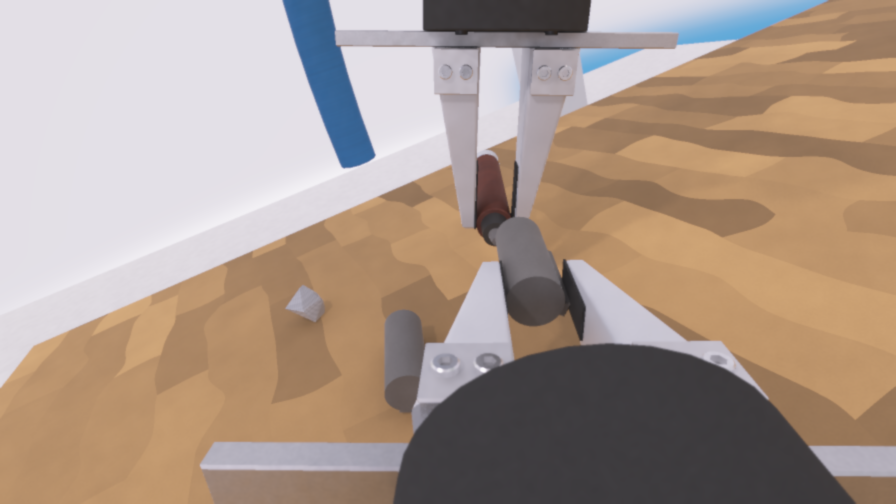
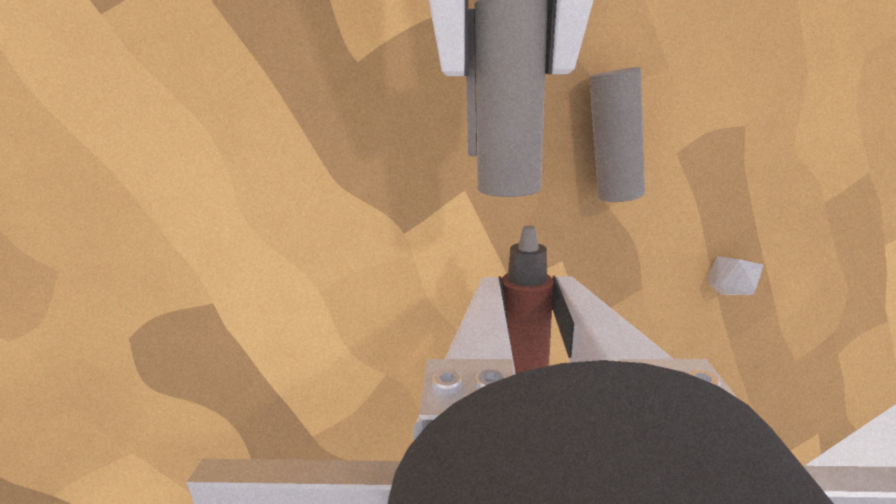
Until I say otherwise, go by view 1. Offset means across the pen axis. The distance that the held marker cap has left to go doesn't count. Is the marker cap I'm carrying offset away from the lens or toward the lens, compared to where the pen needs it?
It's offset toward the lens.
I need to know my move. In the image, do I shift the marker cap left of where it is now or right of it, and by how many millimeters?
Left of it, 9 mm
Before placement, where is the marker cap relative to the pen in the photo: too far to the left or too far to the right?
It's too far to the right.
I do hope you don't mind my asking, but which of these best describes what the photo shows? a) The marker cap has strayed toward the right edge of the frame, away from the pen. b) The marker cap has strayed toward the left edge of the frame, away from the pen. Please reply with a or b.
a
